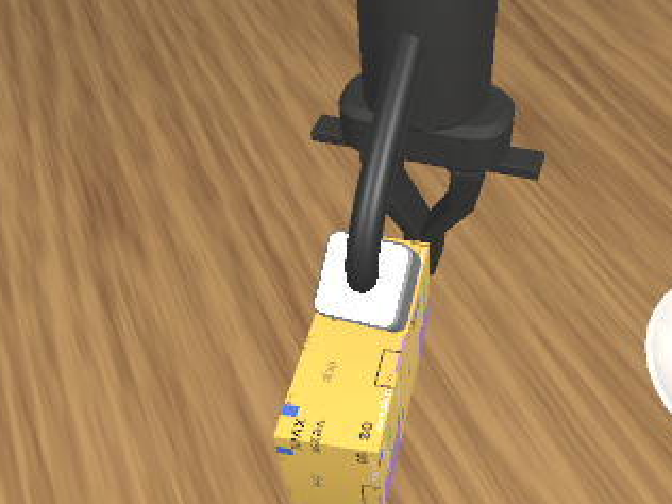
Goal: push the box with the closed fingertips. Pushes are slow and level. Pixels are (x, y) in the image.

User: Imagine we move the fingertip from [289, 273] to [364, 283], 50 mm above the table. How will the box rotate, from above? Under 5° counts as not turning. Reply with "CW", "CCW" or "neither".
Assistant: CW
